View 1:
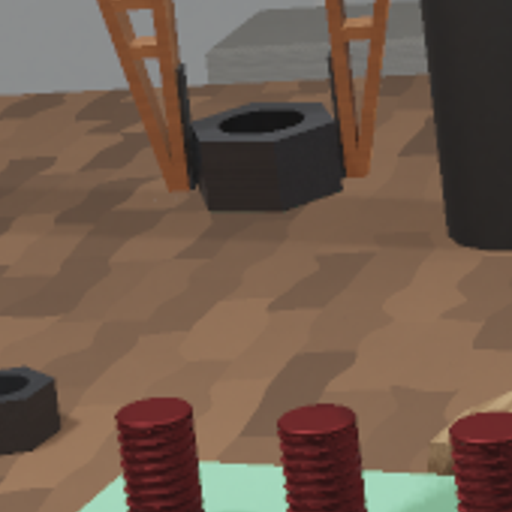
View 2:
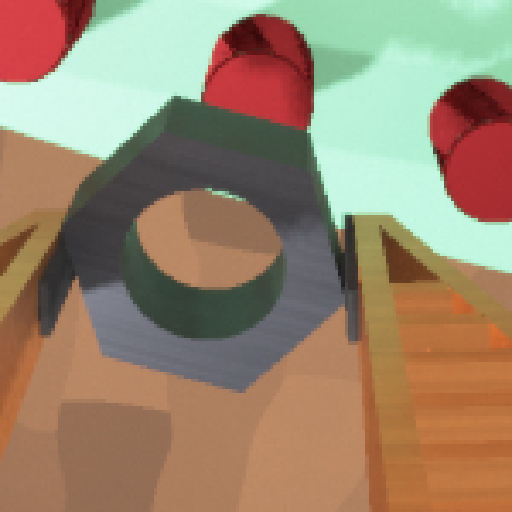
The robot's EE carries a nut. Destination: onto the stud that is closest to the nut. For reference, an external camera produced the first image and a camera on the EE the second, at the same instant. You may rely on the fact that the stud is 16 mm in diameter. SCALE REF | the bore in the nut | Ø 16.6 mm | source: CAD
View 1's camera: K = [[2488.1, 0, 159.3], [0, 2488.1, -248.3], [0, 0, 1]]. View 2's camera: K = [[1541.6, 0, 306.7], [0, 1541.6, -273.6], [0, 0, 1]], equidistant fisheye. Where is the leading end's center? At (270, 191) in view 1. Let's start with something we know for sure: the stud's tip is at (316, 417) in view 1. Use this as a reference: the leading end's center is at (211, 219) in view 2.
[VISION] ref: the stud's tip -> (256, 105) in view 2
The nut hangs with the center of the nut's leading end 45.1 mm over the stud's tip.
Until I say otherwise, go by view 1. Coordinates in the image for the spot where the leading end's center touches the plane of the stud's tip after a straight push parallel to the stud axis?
(297, 421)
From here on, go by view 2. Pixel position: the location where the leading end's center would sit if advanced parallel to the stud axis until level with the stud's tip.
(231, 117)
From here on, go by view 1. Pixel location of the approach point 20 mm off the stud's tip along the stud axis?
(304, 315)
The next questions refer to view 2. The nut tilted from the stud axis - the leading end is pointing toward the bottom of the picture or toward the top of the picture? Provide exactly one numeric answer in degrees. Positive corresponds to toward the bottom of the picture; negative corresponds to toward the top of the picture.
-2.1
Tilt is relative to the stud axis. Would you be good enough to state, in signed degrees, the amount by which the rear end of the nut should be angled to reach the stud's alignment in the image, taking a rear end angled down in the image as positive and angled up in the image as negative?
-2.1°
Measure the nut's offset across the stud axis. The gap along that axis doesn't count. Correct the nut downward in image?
No
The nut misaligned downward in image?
Yes
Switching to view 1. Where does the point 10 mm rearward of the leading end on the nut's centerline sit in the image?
(263, 140)
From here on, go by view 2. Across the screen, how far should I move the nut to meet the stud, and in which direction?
3.5 mm to the right
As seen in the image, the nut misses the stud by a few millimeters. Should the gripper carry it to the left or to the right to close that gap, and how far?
To the right, 3.5 mm
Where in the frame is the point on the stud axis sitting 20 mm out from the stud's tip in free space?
(251, 144)
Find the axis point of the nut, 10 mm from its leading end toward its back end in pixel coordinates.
(205, 253)
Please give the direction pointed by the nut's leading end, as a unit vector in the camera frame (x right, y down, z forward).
[0.00, -0.04, 1.00]
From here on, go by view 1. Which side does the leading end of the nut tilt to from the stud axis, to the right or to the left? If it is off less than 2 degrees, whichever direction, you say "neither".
neither
